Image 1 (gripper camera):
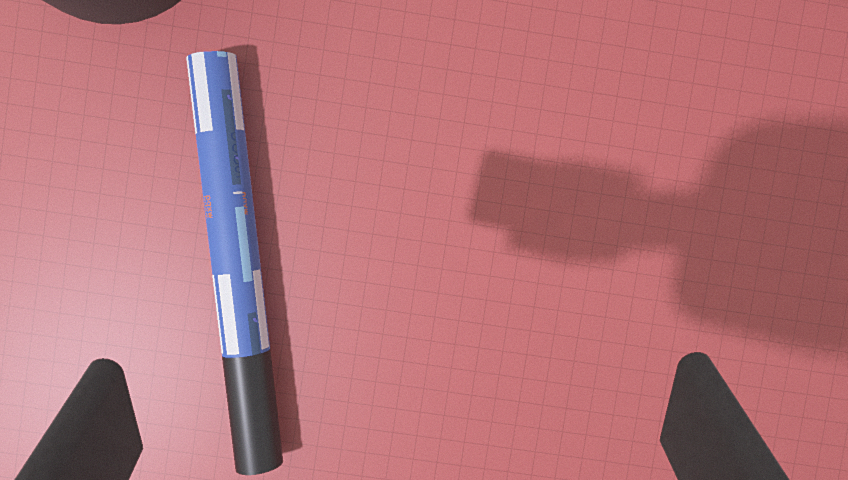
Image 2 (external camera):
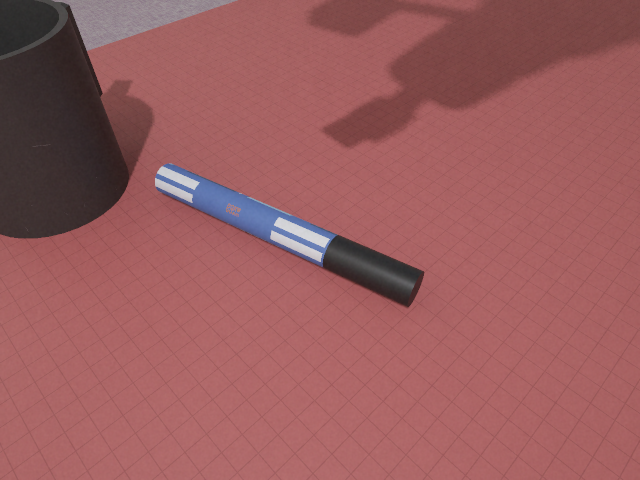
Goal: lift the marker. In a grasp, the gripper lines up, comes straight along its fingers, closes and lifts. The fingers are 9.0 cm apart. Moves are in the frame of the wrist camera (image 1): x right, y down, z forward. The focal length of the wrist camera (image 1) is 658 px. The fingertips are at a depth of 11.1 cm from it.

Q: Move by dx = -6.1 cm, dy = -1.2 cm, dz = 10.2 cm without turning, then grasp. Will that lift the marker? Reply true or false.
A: false

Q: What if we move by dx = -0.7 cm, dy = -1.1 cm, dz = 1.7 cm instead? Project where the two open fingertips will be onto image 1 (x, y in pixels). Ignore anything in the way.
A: (137, 326) and (598, 322)

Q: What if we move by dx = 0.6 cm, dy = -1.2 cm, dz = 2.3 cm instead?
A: (213, 320) and (654, 316)

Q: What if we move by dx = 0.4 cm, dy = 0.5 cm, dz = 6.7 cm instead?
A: (260, 362) and (592, 359)

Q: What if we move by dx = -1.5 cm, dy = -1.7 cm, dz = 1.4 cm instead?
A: (85, 297) and (561, 293)

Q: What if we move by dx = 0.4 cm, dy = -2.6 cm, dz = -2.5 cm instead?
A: (76, 255) and (764, 251)

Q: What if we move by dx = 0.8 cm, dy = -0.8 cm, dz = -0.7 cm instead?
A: (167, 369) and (734, 362)

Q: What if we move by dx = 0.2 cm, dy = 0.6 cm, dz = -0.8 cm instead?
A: (128, 460) and (699, 451)
